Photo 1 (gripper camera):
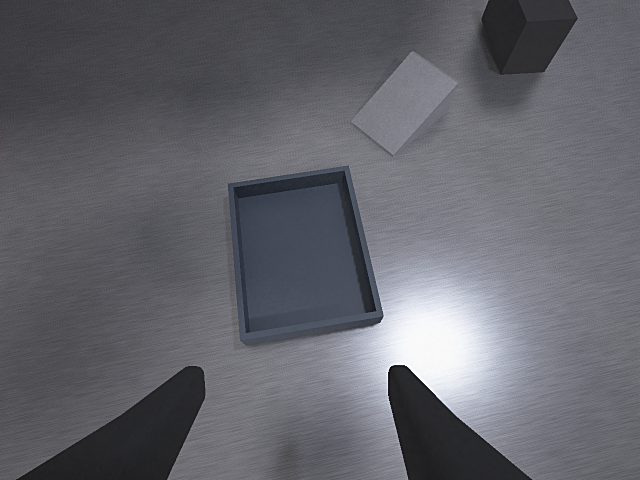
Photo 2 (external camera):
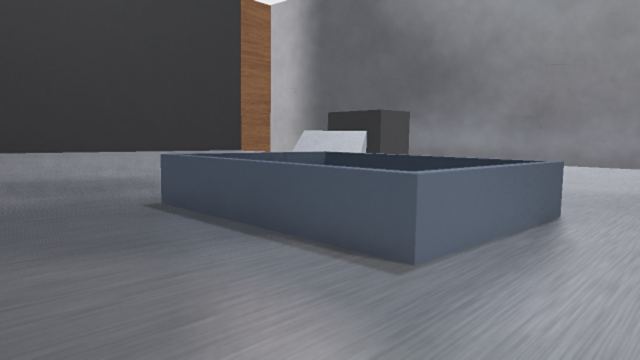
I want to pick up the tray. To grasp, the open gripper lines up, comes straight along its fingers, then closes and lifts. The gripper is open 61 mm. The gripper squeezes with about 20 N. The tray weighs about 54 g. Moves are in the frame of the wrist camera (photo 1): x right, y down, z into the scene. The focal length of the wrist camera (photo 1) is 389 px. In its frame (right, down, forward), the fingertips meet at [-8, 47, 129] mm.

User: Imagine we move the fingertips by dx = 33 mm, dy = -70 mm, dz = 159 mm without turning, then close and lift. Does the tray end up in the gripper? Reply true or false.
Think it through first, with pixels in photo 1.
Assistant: Open fingertips: [312, 210] and [395, 209]
Their height above the table: 14 mm
Way in: clear.
The fingers overlap it by 12 mm from their tips.
Width at the pads: 5 mm
Once gripped, the pads press on it head-on.
Weight: about 54 g
Center of mass: [300, 252]
The pads can hold that.
Answer: true
